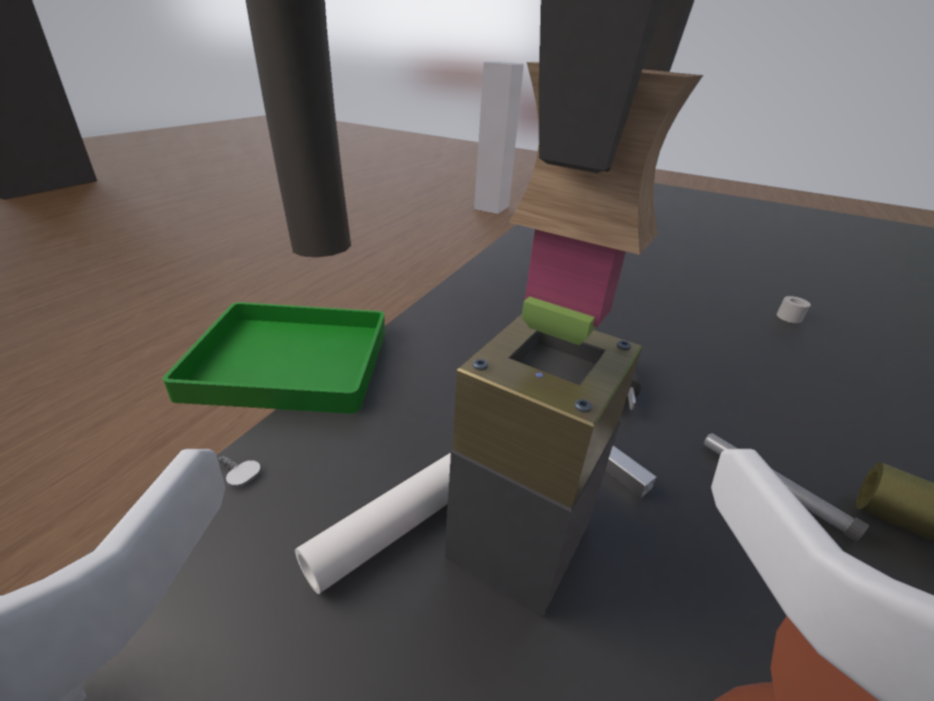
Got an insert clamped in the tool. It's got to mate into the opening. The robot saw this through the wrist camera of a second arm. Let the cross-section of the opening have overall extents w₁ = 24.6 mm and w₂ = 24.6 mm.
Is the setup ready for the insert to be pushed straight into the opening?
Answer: Yes. It's lined up and straight, so push it straight in.
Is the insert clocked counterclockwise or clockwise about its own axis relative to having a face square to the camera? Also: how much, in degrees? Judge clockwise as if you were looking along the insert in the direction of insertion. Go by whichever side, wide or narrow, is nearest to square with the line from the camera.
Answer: clockwise, 16.9°
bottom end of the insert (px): (563,325)
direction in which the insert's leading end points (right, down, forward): [-0.06, 0.83, 0.55]
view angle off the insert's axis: 61.3°
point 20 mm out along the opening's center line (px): (568,301)
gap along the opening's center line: 11 mm
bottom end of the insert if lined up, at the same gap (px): (563,325)
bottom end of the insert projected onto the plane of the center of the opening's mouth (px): (558,353)
